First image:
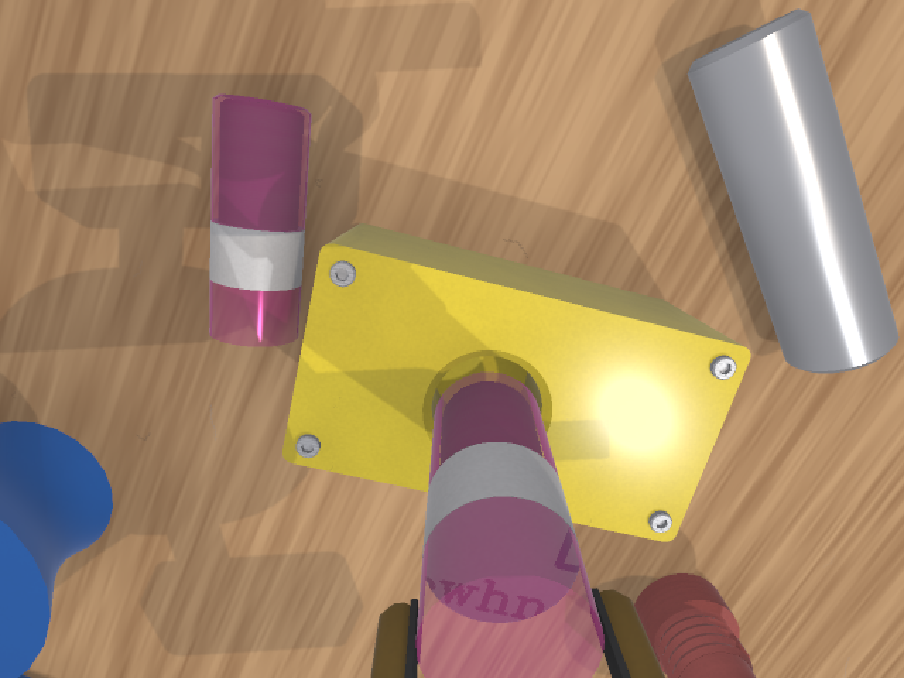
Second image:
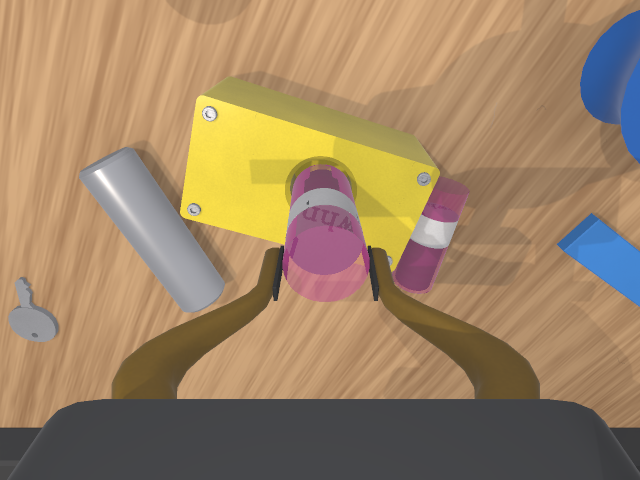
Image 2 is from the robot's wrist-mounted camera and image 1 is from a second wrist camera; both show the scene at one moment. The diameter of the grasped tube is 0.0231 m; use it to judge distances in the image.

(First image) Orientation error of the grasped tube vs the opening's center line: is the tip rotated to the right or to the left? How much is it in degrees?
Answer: right, 2°
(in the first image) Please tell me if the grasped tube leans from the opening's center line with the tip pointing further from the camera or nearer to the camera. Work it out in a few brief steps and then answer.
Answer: If it were straight, the grasped tube would be seen about 24° from end-on
It's seen about 28° from end-on
Its back end leans 28 - 24 = 4° further from the camera, so its tip points nearer to the camera
Answer: nearer
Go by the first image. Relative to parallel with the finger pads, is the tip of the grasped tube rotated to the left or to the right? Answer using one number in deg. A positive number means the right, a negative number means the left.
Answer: 2
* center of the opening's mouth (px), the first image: x=487, y=412
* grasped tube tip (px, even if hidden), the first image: x=487, y=418
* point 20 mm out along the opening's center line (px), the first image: x=495, y=454
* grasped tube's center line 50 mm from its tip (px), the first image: x=503, y=589
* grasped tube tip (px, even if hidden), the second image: x=321, y=192
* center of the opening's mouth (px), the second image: x=320, y=191
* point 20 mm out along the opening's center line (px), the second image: x=320, y=212
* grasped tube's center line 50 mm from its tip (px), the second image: x=325, y=249
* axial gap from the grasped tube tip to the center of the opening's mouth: 2.2 mm
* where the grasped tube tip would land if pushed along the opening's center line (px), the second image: x=321, y=190
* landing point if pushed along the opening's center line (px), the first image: x=486, y=414
